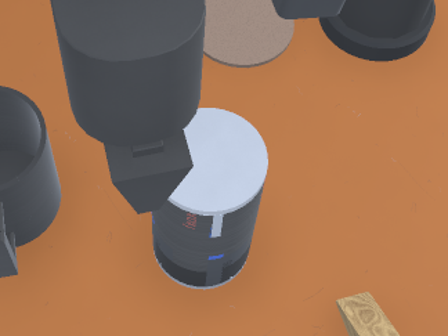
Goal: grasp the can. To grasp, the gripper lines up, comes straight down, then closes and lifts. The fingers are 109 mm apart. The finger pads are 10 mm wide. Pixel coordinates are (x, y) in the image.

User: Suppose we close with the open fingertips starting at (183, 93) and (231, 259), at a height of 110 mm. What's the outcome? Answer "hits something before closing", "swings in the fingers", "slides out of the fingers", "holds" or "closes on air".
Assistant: holds
